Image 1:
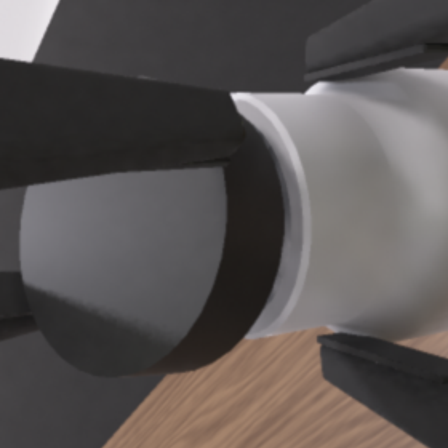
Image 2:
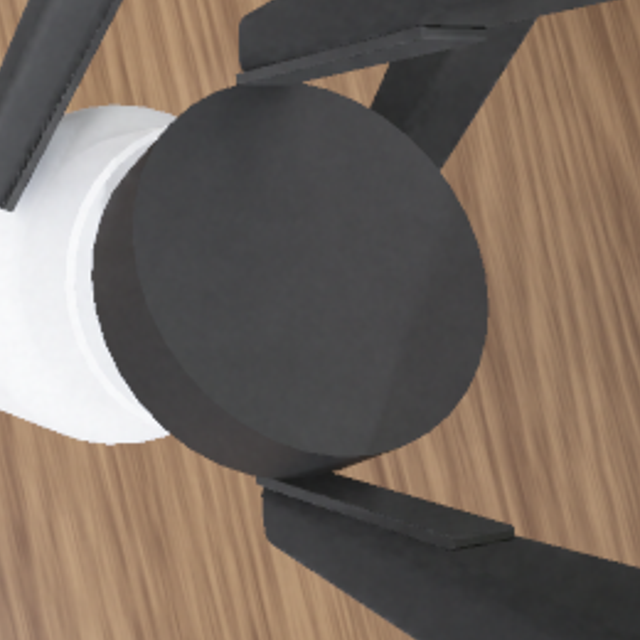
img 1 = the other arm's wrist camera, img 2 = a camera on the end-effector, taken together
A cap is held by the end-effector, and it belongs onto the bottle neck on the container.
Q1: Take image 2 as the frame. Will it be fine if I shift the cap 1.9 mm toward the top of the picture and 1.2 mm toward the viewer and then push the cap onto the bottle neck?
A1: No. Tilt the cap's tail end 20.2 deg toward the bottom of the picture and 3.0 deg away from the viewer, pivoting on its leading end. Then make that move, and push it straight on.
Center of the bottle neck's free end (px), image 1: x=230, y=216
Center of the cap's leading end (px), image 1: x=172, y=231
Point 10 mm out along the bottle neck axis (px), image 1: x=180, y=220
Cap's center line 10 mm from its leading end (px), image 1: x=129, y=225
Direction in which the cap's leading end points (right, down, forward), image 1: [0.64, 0.15, 0.75]
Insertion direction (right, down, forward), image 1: [0.84, -0.04, 0.53]
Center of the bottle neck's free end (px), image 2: x=215, y=277
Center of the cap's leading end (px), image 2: x=263, y=294
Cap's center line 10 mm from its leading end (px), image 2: x=301, y=268
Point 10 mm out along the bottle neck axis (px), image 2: x=253, y=279
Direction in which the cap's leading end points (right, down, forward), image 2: [-0.32, 0.39, 0.86]
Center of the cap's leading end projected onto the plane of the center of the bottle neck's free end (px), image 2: x=222, y=292
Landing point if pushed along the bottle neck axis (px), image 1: x=226, y=226
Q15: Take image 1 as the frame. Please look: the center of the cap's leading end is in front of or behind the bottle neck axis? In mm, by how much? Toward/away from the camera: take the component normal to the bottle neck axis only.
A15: Behind, 1.4 mm
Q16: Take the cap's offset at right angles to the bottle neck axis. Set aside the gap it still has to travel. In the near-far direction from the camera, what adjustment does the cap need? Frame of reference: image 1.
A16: Move it nearer the camera.
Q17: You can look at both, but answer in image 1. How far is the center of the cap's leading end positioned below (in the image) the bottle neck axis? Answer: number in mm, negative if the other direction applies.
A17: 1.7
